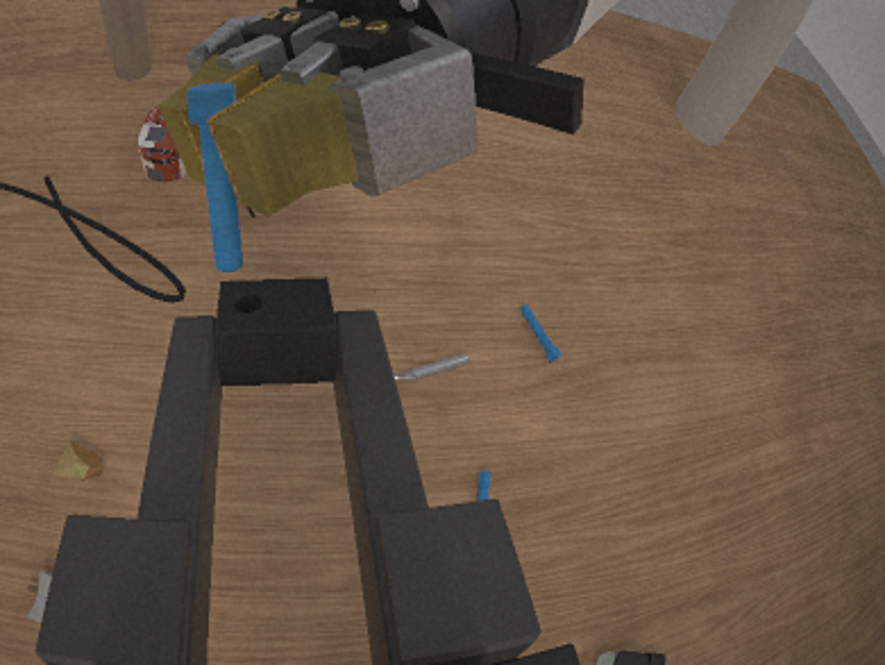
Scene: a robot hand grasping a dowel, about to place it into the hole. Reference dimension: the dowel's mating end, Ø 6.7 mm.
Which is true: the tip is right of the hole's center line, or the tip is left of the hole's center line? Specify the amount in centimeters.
left, 0.4 cm

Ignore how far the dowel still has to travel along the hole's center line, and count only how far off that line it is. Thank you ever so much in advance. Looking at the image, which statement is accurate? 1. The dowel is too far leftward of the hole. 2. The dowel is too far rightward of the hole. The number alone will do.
1

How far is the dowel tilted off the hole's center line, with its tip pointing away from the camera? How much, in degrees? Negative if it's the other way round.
-2

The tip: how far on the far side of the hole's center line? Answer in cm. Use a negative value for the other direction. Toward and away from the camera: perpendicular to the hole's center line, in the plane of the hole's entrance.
-0.1
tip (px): (229,267)
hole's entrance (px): (248,303)
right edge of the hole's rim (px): (263,301)
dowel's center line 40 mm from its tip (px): (212,100)
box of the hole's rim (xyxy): [233, 294, 263, 311]
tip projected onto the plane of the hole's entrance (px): (233,306)
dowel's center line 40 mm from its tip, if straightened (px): (218,101)
